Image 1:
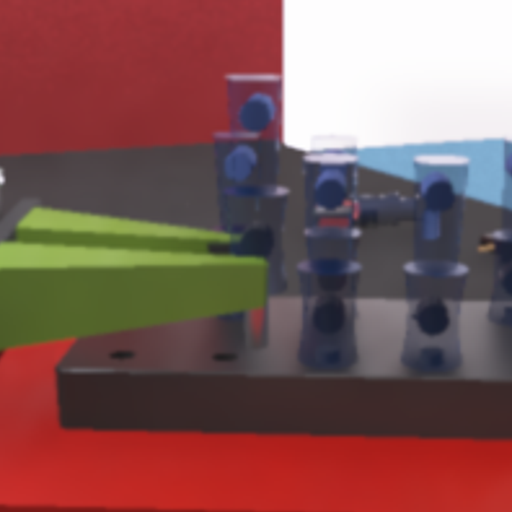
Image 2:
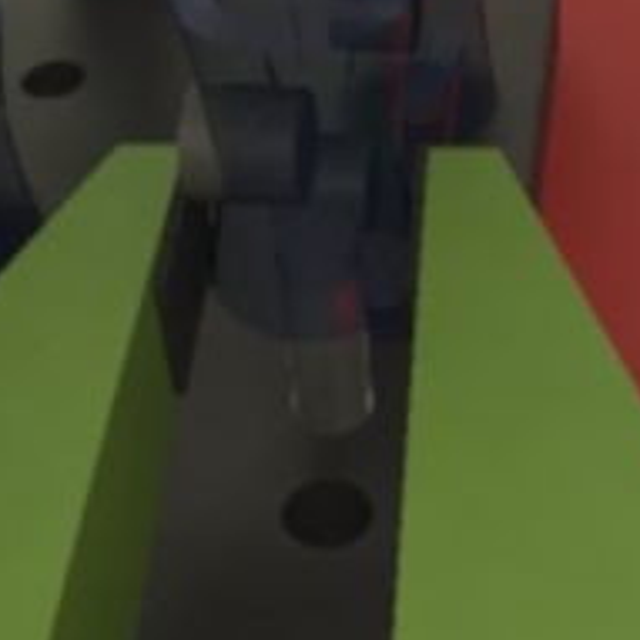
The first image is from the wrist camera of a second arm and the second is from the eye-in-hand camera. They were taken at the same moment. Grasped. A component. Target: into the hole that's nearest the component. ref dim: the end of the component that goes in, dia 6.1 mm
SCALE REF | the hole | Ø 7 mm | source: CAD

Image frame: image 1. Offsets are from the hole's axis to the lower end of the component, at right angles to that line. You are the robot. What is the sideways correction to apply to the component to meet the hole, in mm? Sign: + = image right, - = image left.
-8.3 mm
